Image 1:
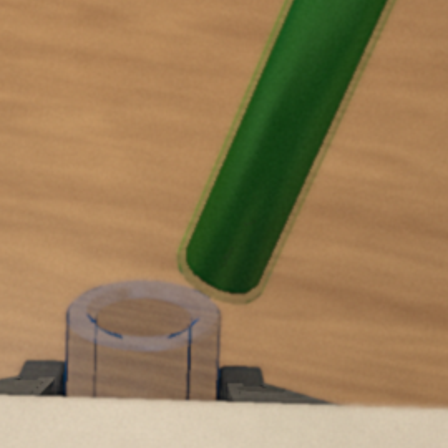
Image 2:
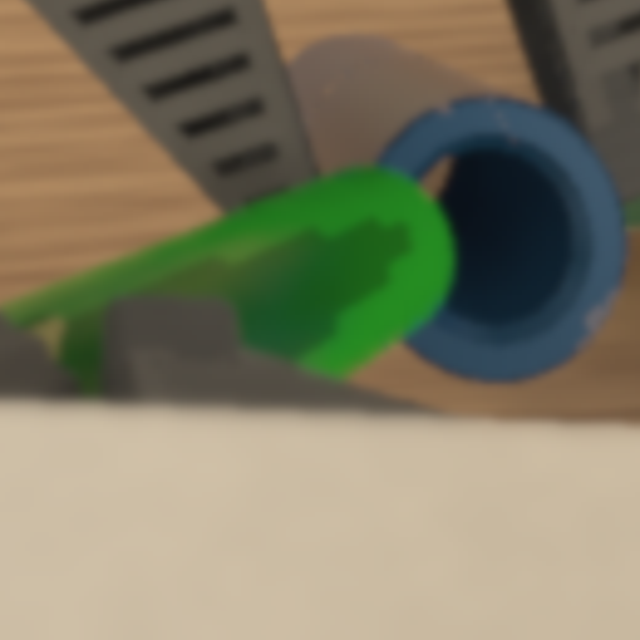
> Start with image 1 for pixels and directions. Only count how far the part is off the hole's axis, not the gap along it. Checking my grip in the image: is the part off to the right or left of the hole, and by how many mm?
Right, 8 mm

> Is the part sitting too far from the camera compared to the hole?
No

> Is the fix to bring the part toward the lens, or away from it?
Away from the lens, 3 mm.

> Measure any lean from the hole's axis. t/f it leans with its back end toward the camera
true

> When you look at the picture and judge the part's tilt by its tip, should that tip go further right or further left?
The tip should go further right.
